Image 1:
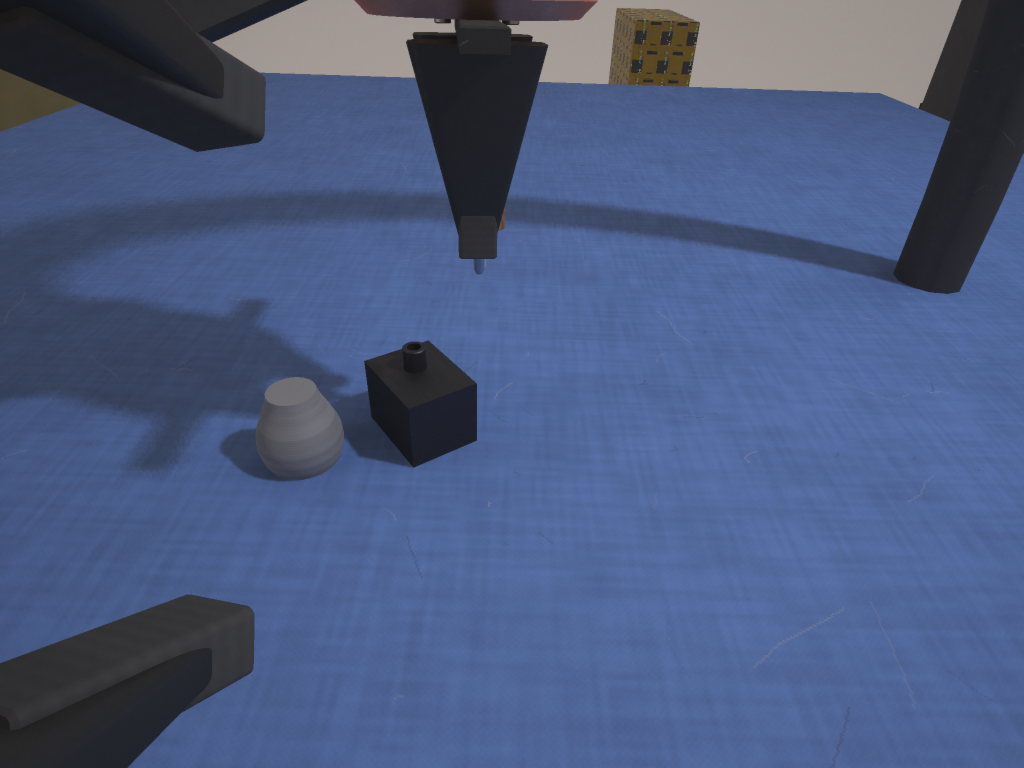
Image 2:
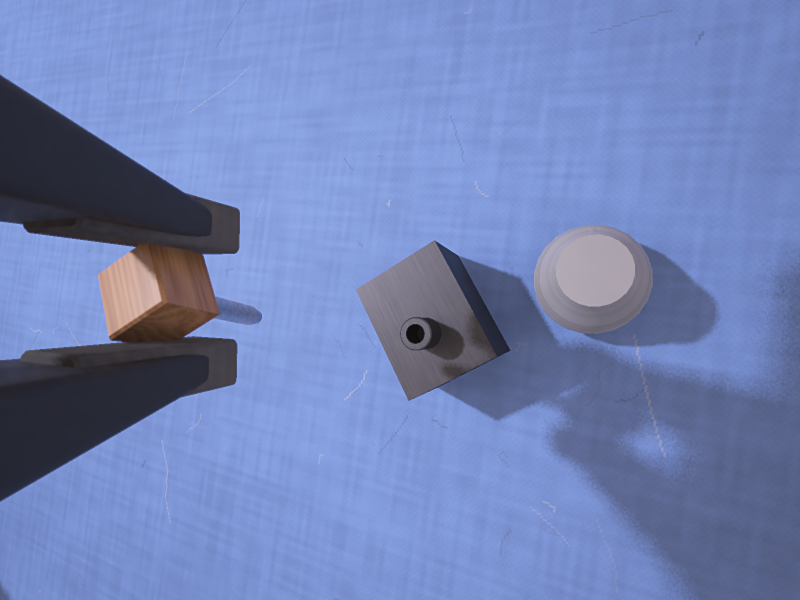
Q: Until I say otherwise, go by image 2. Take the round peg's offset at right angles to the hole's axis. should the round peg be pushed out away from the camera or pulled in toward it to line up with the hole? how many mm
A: pulled in toward the camera, 27.4 mm

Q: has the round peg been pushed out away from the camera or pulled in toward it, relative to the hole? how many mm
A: pushed out away from the camera, 27.4 mm

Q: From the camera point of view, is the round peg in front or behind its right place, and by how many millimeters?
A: Behind, 27.4 mm

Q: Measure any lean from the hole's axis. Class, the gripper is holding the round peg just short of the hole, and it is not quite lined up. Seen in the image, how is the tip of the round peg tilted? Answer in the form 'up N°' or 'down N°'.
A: down 8.0°

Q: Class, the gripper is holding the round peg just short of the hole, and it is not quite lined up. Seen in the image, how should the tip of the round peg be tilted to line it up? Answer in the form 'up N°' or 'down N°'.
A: up 8.0°

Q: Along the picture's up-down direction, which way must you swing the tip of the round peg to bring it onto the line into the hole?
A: Upward

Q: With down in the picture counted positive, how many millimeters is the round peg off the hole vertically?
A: -4.3 mm
